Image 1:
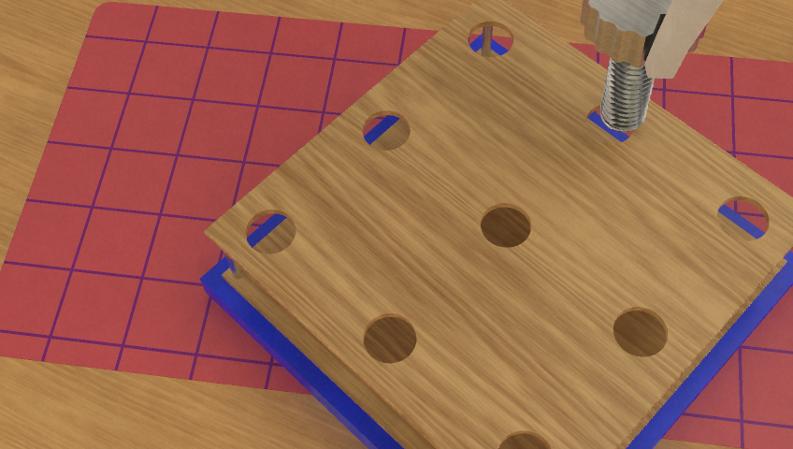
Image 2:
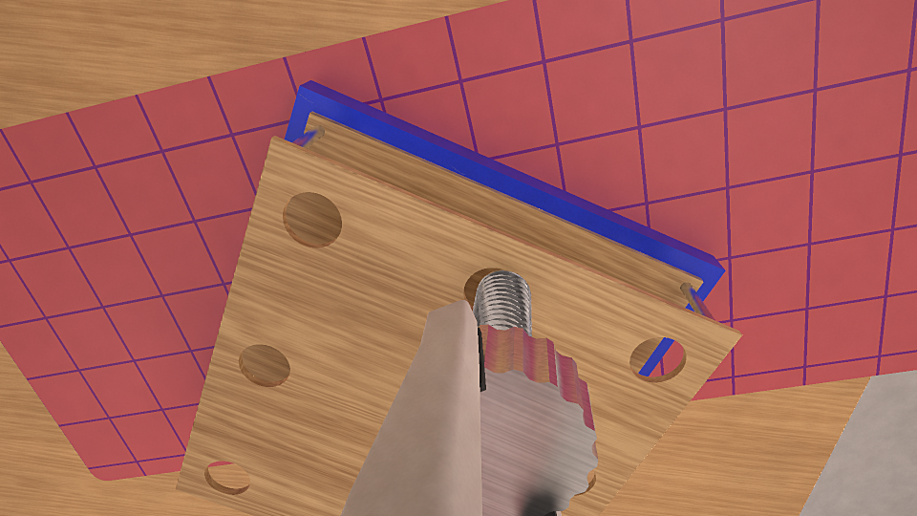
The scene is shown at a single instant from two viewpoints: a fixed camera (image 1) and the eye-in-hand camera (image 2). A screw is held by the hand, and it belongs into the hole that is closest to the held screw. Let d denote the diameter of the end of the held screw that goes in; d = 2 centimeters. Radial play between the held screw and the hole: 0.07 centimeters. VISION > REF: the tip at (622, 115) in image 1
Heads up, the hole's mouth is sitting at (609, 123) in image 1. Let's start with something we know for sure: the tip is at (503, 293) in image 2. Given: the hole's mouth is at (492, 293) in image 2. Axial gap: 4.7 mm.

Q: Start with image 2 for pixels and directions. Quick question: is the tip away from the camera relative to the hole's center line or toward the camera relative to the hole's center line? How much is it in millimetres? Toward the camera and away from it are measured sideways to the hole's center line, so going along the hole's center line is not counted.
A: 2.7 mm toward

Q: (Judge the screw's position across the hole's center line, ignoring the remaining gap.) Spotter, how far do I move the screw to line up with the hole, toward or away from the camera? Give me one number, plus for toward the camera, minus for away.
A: -2.7 mm

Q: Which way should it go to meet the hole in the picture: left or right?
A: Left

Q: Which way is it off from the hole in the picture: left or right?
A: Right

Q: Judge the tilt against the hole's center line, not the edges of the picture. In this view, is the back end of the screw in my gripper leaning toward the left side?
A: Yes

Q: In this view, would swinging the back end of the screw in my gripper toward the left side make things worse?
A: Yes

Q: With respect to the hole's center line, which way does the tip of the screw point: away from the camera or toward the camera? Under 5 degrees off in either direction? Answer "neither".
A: neither
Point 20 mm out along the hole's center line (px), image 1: (617, 97)
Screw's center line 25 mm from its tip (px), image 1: (629, 79)
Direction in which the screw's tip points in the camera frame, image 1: [0.07, 0.51, 0.86]
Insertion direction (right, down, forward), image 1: [0.03, 0.48, 0.87]
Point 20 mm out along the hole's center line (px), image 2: (492, 322)
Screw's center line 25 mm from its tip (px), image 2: (501, 329)
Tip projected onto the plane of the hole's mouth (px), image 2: (503, 287)
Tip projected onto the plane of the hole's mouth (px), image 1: (620, 121)

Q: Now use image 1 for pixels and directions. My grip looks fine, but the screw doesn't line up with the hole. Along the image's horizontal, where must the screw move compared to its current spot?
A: To the left of it.

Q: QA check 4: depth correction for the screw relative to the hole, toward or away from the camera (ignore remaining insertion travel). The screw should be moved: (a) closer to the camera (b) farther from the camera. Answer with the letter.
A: a
